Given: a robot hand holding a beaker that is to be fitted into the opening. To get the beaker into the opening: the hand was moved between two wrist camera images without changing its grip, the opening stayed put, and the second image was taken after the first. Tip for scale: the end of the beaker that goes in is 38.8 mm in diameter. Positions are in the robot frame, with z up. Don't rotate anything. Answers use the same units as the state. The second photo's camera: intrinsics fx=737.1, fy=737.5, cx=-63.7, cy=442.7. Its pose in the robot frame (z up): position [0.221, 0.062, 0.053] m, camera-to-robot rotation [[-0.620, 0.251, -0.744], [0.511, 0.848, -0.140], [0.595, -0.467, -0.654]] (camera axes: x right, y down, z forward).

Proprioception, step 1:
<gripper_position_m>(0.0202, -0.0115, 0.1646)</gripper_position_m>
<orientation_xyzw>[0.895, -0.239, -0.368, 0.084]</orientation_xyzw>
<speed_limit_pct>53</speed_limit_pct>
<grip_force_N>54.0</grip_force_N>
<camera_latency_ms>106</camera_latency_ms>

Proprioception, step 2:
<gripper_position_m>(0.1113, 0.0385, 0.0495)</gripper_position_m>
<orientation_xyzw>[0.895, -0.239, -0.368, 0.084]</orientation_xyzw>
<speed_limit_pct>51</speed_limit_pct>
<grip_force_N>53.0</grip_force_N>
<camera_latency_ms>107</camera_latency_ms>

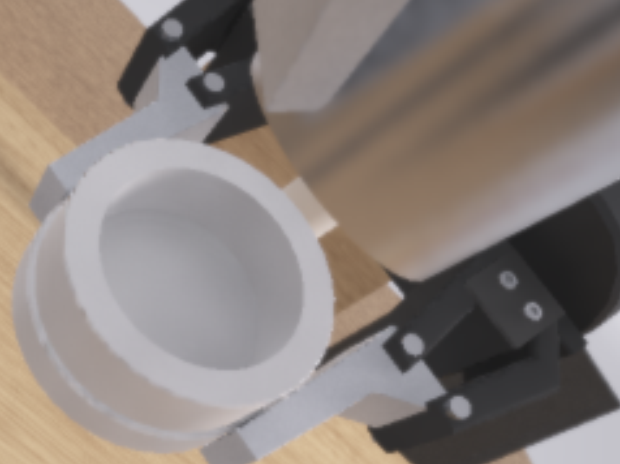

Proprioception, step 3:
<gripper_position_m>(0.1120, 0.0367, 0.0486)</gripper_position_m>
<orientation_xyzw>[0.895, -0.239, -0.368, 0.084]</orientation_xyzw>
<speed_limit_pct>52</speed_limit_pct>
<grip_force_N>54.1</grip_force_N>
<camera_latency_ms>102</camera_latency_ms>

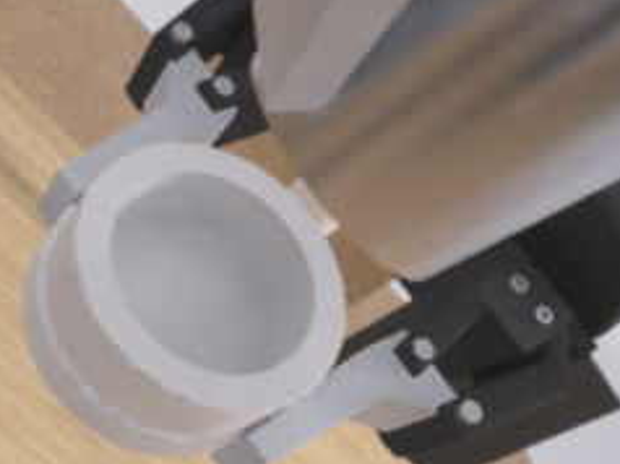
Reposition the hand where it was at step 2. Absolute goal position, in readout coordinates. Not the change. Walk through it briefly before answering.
Now at (0.1120, 0.0367, 0.0486)
Move by (-0.0007, 0.0018, 0.0009)
x: 0.1120 - 0.0007 = 0.1113
y: 0.0367 + 0.0018 = 0.0385
z: 0.0486 + 0.0009 = 0.0495
Final answer: (0.1113, 0.0385, 0.0495)
